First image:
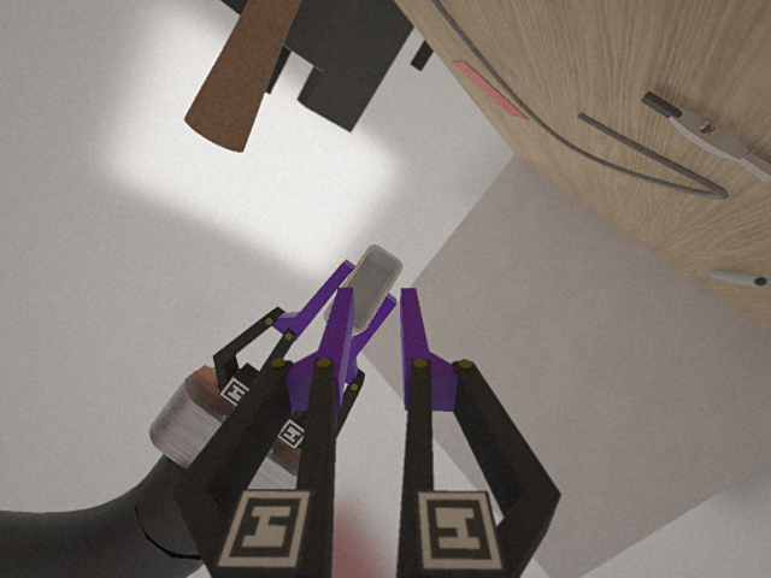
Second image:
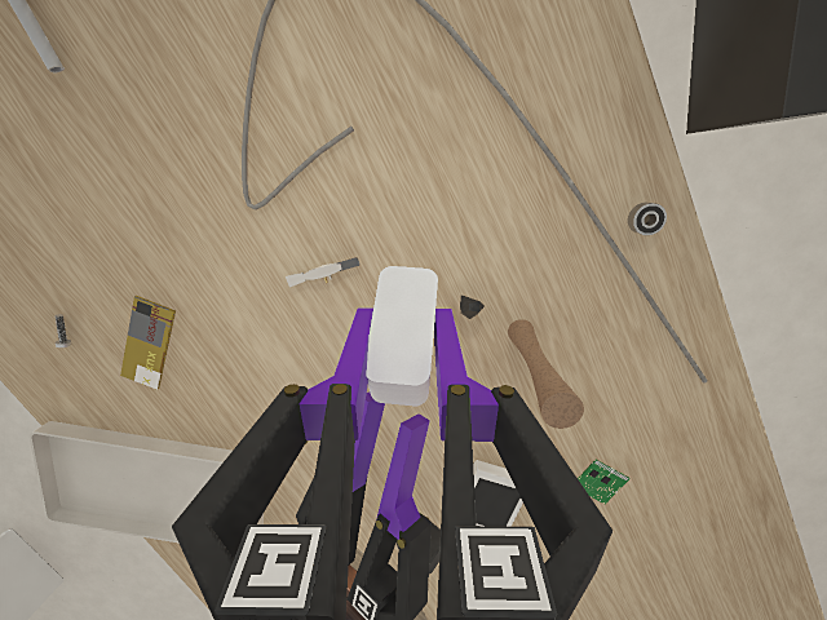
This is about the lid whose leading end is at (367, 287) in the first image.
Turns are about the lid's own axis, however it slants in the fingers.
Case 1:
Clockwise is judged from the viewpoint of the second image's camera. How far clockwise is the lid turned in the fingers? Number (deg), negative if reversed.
5
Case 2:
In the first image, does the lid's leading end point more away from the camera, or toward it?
Toward
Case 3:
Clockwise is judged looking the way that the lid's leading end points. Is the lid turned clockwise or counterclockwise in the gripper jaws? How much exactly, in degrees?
Clockwise, 5°
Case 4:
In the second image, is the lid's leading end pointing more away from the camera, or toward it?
Away
